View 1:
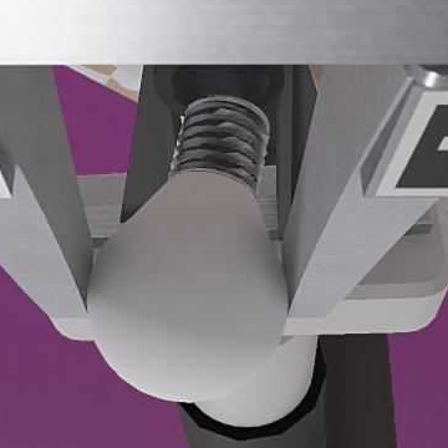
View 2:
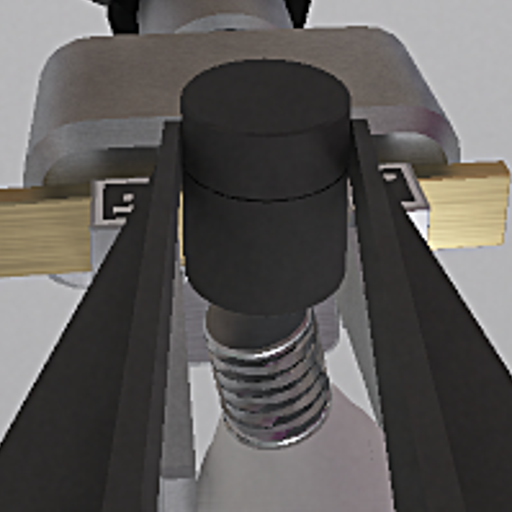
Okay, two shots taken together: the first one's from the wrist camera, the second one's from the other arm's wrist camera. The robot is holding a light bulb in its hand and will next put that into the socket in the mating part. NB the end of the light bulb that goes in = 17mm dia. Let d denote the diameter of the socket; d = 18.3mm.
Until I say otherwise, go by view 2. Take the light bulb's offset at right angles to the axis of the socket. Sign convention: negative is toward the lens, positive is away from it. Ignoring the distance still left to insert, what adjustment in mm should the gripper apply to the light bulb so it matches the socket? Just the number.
4

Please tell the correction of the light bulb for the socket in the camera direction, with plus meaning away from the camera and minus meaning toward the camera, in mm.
+4 mm

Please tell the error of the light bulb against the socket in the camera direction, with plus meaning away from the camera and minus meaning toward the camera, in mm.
-4 mm

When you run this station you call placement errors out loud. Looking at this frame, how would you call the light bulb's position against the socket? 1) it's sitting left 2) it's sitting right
1

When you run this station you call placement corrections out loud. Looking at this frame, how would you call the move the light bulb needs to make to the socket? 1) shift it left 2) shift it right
2

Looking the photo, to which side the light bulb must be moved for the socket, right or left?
Right

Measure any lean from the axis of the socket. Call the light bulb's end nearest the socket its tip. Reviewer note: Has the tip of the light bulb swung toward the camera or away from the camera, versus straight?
The tip has swung 2° toward the camera.

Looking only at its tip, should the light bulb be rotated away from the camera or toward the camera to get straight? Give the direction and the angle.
Away from the camera, 2°

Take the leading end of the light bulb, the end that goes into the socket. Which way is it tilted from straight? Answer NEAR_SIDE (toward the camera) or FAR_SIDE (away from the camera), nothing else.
NEAR_SIDE

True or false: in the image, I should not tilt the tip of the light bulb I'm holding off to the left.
True

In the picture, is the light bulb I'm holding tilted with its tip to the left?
Yes
